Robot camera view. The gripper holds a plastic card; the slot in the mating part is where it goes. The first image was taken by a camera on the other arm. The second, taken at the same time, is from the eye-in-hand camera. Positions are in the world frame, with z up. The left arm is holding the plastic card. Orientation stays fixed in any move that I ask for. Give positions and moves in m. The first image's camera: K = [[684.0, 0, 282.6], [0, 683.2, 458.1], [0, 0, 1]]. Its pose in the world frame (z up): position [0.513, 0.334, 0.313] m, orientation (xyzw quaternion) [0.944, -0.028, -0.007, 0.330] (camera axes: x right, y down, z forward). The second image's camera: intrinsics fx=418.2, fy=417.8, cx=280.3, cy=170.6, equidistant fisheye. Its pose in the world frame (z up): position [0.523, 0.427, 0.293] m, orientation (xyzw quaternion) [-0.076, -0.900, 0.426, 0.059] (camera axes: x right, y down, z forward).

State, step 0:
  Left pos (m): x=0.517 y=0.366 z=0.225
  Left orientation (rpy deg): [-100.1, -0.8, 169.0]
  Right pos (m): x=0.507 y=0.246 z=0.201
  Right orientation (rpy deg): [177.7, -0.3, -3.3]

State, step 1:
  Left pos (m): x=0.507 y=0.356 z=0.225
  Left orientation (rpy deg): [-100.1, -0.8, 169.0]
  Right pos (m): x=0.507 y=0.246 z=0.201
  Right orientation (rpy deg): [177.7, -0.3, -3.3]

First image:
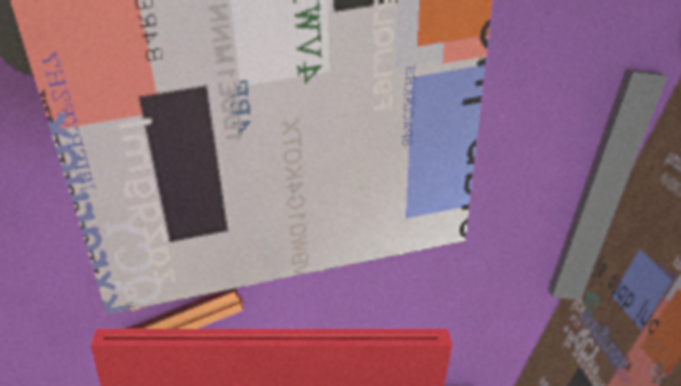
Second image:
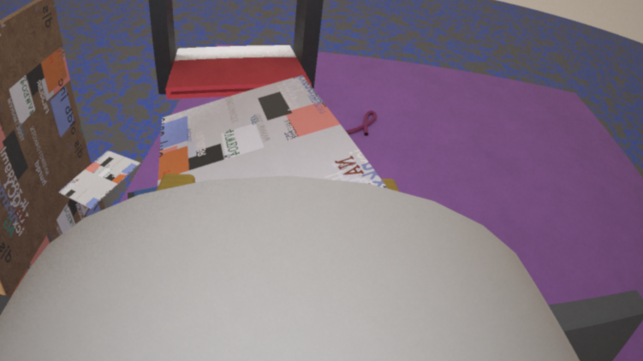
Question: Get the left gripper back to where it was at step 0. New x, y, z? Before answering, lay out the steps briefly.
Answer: Now at x=0.507 y=0.356 z=0.225
Move by x=0.010 y=0.010 z=0.000
x: 0.507 + 0.010 = 0.517
y: 0.356 + 0.010 = 0.366
z: 0.225 + 0.000 = 0.225
Final answer: x=0.517 y=0.366 z=0.225
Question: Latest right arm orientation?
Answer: [177.7, -0.3, -3.3]
